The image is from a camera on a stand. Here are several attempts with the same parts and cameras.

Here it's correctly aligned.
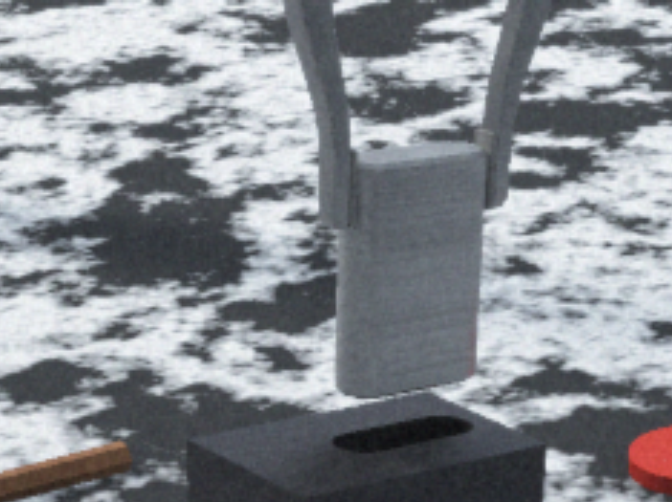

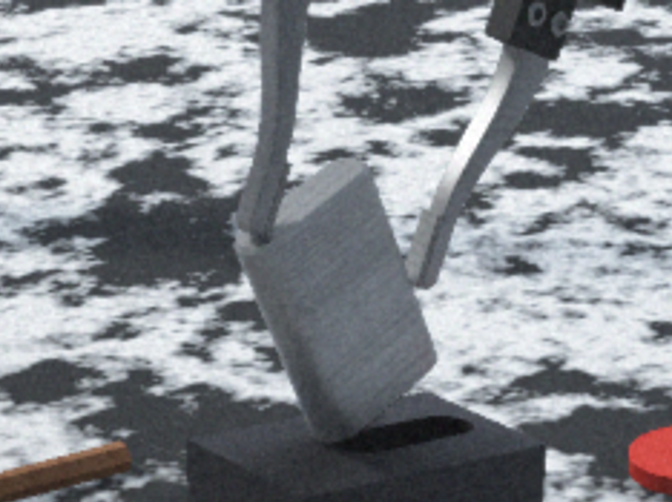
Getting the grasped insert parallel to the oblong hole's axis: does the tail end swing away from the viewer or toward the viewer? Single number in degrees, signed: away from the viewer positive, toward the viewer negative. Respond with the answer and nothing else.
16
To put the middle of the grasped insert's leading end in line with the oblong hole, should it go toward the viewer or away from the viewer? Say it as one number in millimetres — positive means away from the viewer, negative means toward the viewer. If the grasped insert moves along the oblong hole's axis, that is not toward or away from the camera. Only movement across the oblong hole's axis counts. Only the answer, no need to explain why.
-1.9
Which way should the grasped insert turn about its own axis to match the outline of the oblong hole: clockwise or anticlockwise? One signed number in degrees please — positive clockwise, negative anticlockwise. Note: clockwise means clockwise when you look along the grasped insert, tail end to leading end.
5
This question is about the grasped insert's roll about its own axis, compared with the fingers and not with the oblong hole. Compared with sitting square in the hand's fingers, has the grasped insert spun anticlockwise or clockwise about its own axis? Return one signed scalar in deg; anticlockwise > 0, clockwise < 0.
4
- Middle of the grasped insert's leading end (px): (376, 398)
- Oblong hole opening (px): (403, 433)
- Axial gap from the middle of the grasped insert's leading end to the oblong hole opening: 8.2 mm

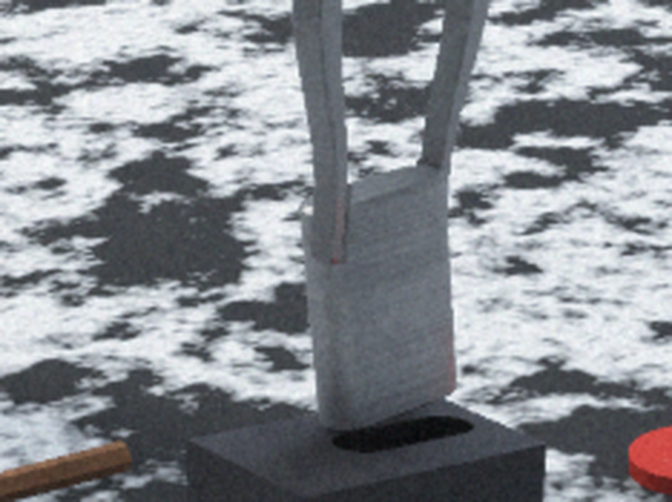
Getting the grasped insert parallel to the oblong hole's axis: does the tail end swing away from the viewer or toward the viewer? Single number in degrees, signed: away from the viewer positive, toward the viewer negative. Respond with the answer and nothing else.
6
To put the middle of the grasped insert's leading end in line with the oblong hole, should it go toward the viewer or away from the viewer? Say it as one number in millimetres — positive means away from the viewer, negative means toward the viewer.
-5.4
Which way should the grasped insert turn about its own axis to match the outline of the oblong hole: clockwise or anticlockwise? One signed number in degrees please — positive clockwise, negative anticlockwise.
1
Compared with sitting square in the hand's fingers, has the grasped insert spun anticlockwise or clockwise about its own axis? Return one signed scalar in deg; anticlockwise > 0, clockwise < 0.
-20
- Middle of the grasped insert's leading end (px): (389, 406)
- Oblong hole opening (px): (403, 433)
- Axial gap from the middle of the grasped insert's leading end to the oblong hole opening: 5.0 mm

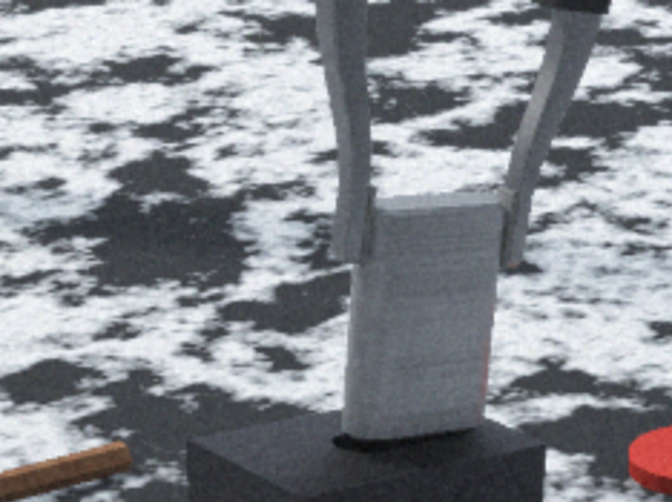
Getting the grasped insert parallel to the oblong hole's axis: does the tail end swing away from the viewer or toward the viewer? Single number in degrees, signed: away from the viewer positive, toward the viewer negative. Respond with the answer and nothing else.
-1
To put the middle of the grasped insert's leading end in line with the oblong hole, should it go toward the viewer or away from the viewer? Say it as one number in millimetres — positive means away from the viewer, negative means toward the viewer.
3.5
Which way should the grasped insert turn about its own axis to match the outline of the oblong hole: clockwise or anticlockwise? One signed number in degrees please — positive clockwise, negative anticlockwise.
-2
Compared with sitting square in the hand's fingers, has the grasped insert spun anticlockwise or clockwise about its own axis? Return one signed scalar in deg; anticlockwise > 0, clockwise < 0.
0
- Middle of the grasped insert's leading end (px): (413, 428)
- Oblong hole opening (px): (403, 433)
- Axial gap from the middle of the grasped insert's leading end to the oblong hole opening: 2.6 mm
